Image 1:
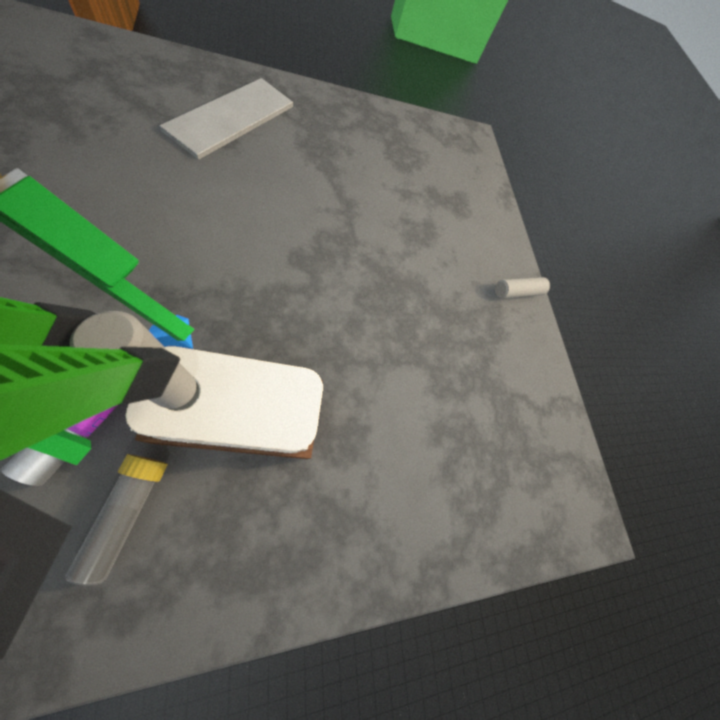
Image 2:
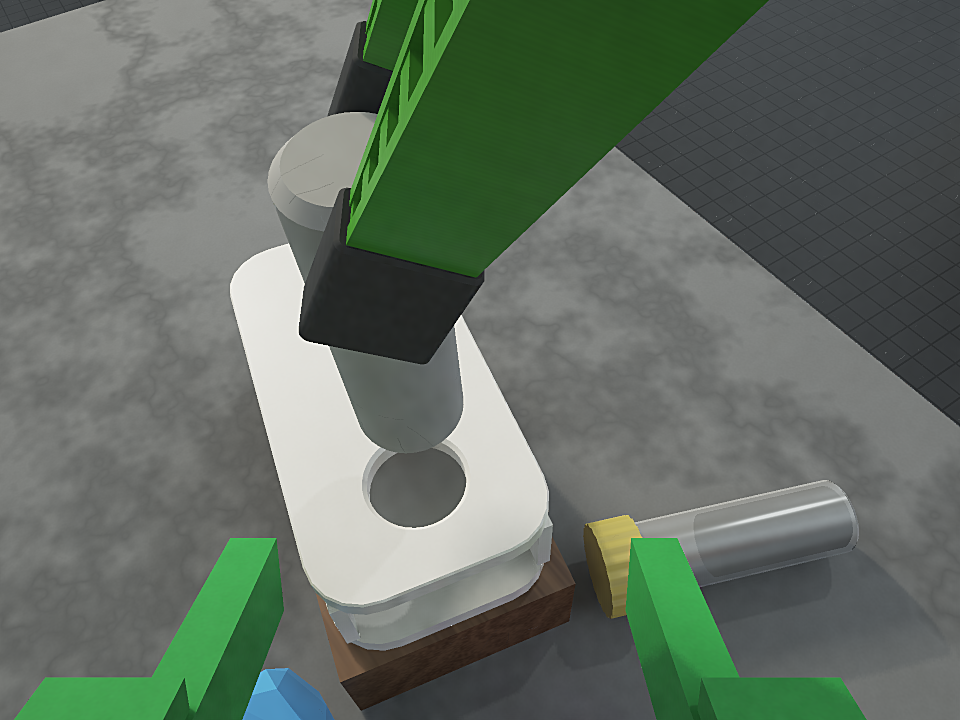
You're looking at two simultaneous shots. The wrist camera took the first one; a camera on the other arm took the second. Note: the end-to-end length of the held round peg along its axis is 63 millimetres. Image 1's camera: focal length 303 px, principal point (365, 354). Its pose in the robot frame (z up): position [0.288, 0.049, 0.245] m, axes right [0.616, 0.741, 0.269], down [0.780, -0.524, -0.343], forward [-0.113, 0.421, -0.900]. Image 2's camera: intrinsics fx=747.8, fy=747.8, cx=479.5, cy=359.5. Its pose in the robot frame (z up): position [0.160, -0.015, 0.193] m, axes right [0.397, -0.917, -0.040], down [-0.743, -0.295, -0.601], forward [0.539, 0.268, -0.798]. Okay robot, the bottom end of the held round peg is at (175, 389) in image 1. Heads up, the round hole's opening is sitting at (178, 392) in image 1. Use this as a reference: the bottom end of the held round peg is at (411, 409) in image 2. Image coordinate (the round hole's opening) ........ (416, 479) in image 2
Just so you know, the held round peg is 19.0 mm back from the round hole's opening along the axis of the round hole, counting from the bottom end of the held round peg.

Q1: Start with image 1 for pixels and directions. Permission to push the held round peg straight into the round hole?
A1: Not yet. Swing the held round peg's tail end 4° right and 2° down in the image, pivoting on its tip. Shift the held round peg 3.9 mm left and 3.0 mm up in the image. Then push it straight in.
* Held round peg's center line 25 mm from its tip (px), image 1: (154, 373)
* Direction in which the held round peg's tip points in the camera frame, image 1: [-0.20, 0.39, 0.90]
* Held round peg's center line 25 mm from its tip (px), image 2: (392, 335)
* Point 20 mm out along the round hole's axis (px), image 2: (404, 428)
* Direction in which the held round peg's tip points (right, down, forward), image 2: [0.04, 0.53, 0.84]
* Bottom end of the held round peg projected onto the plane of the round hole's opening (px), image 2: (421, 458)
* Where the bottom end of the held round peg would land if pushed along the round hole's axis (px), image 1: (185, 397)
